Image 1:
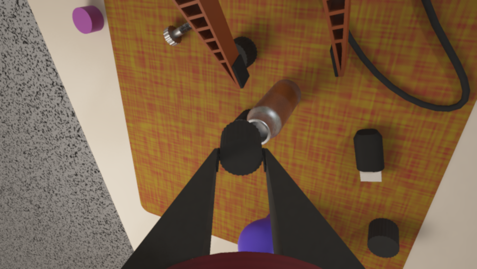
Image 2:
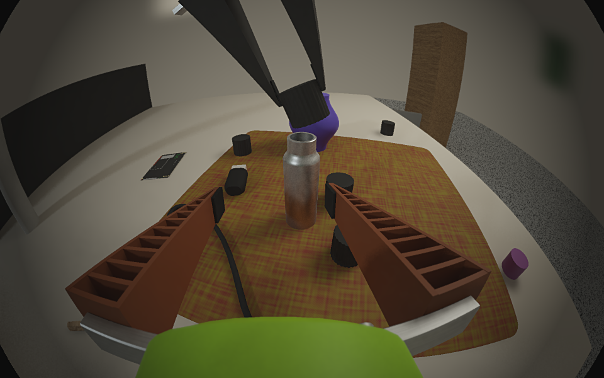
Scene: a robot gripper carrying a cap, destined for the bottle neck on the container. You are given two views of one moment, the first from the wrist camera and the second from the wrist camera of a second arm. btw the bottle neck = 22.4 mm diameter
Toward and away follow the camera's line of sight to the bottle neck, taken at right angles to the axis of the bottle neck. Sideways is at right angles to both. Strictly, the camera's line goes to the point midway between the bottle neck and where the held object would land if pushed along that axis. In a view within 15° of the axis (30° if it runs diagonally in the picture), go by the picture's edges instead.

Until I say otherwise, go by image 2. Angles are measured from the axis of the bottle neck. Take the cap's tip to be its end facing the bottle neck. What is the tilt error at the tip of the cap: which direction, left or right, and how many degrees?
Right, 23°
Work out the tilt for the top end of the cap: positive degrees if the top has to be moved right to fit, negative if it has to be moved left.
+23°
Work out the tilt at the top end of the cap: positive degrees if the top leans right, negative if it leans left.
-23°
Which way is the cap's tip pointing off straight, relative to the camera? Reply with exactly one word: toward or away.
toward
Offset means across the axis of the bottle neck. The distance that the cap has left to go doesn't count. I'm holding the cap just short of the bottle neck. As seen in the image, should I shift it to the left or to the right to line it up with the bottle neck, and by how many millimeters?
To the left, 7 mm
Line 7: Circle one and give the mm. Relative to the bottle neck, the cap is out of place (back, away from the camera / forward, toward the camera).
Forward, toward the camera, 2 mm
